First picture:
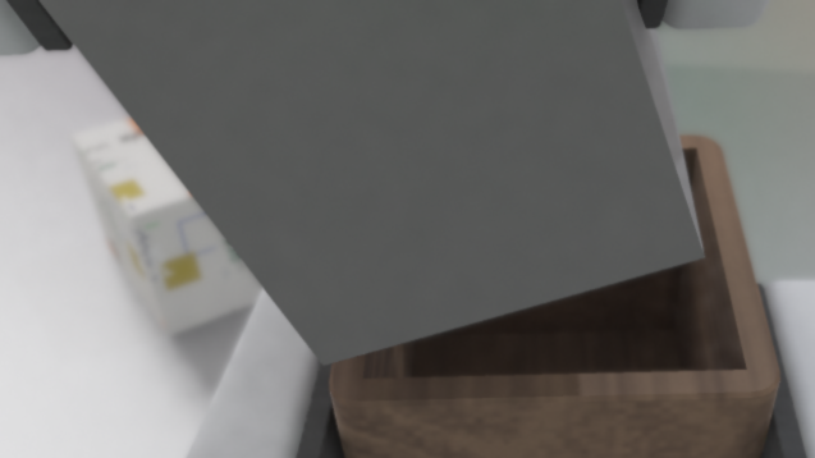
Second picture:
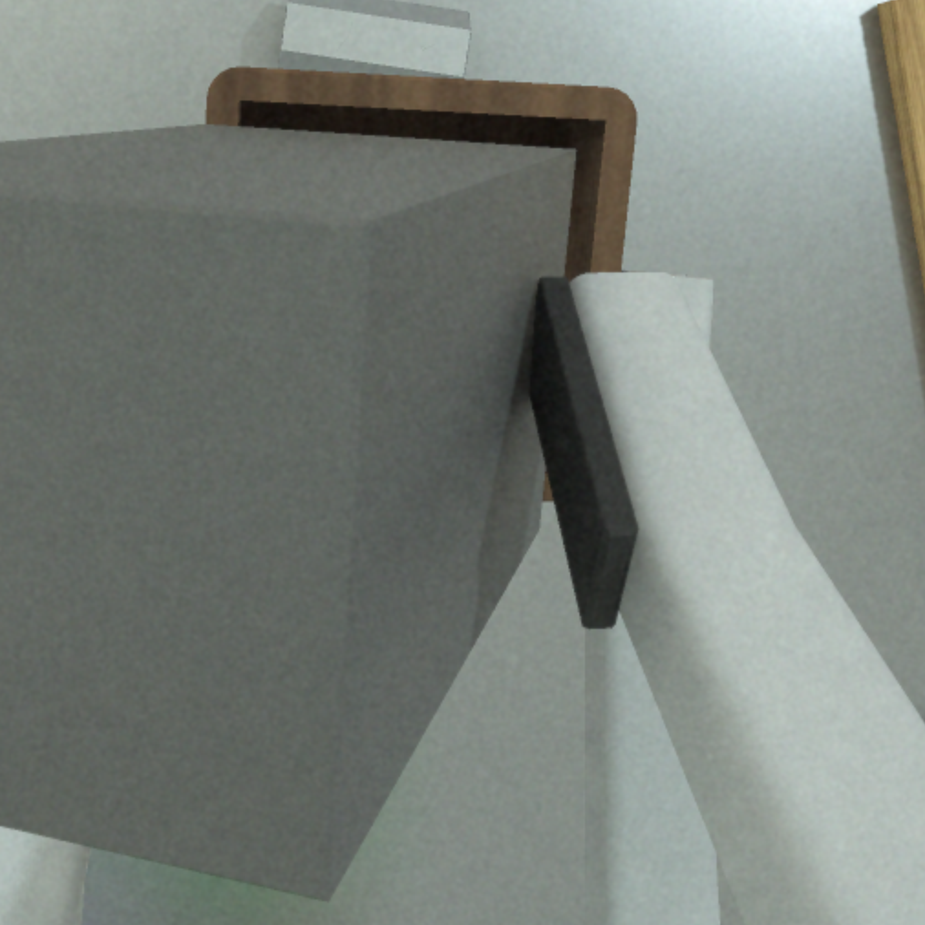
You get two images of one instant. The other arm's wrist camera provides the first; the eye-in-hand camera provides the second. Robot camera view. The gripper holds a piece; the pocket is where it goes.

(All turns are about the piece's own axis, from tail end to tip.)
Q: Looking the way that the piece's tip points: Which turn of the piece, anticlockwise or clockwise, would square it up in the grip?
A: Anticlockwise
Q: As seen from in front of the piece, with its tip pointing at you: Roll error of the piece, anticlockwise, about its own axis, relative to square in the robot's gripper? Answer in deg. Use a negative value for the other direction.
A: +3.6
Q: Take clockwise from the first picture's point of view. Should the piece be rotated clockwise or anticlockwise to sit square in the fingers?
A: Anticlockwise
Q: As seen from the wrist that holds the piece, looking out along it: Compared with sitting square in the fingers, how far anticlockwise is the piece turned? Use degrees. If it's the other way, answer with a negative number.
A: -3.6
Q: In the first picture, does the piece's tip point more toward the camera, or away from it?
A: Away
